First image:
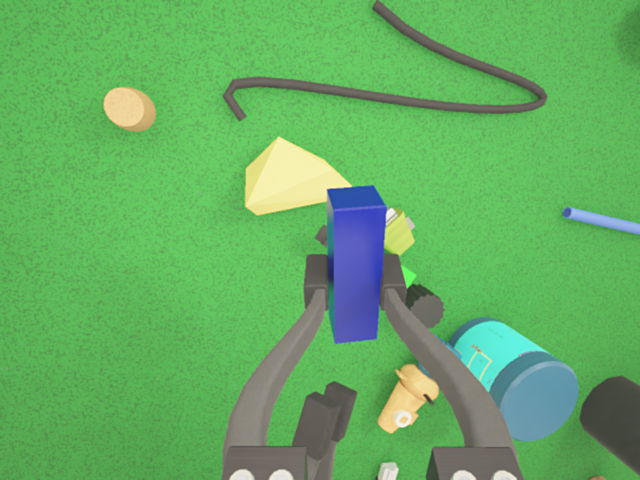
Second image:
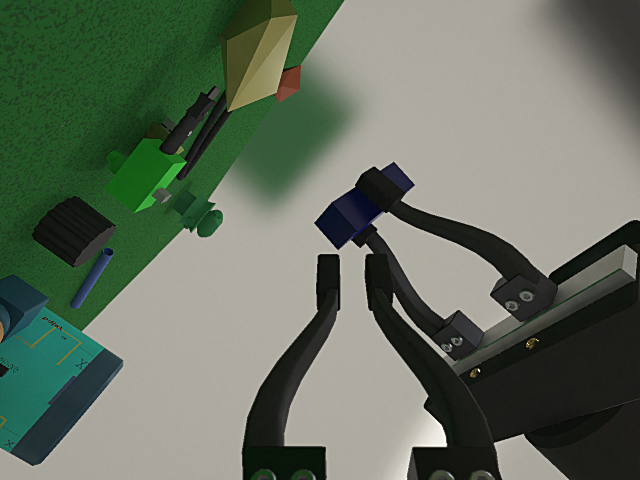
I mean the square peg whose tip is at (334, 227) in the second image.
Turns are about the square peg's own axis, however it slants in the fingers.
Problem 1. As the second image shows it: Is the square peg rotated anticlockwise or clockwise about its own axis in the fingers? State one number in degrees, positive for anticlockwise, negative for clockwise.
-8
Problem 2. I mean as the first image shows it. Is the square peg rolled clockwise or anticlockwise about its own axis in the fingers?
Anticlockwise
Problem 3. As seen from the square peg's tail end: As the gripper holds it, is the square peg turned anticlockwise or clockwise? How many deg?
Anticlockwise, 8°
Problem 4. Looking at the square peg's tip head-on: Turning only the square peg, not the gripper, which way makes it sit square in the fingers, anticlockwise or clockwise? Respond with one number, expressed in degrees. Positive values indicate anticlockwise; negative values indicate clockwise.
+8
